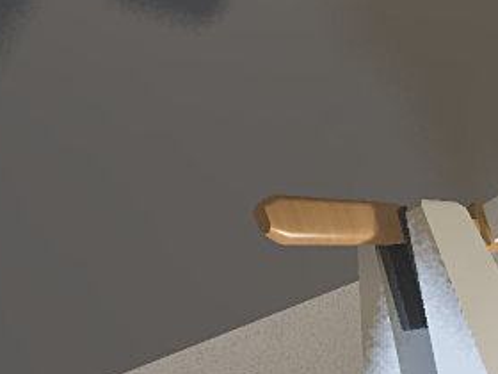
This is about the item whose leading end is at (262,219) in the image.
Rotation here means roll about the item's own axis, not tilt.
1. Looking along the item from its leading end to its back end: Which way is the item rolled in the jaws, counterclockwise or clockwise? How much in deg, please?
5° counterclockwise
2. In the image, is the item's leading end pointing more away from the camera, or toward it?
toward
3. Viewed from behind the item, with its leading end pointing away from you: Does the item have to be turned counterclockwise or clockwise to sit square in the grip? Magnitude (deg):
5° counterclockwise
